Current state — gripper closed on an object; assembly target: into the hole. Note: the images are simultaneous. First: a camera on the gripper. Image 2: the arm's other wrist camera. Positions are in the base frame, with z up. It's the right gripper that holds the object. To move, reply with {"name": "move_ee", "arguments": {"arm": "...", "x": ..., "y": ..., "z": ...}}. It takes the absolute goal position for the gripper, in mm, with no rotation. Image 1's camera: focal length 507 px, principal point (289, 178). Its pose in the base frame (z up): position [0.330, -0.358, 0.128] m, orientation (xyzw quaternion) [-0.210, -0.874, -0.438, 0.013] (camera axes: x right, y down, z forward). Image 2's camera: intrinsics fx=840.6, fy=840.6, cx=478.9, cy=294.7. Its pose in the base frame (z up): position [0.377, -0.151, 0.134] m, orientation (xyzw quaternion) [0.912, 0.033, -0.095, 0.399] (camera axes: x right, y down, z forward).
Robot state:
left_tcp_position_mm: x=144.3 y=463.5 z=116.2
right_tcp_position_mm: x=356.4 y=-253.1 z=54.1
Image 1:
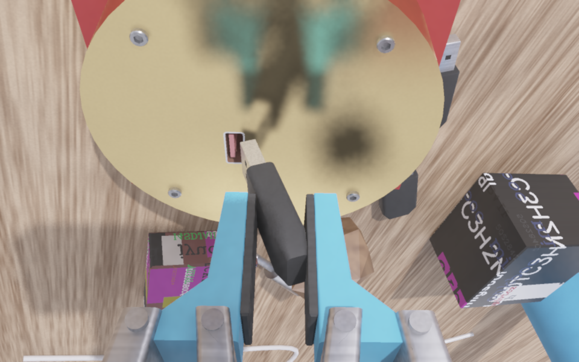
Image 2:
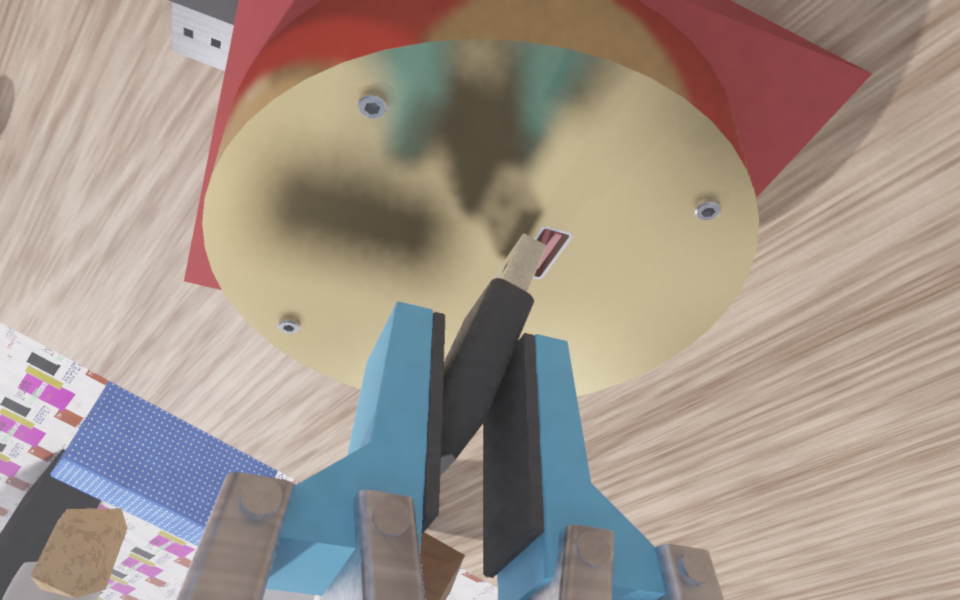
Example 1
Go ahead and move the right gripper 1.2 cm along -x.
{"name": "move_ee", "arguments": {"arm": "right", "x": 344.4, "y": -253.1, "z": 54.1}}

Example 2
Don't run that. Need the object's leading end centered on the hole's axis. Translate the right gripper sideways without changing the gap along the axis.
{"name": "move_ee", "arguments": {"arm": "right", "x": 359.9, "y": -255.0, "z": 53.3}}
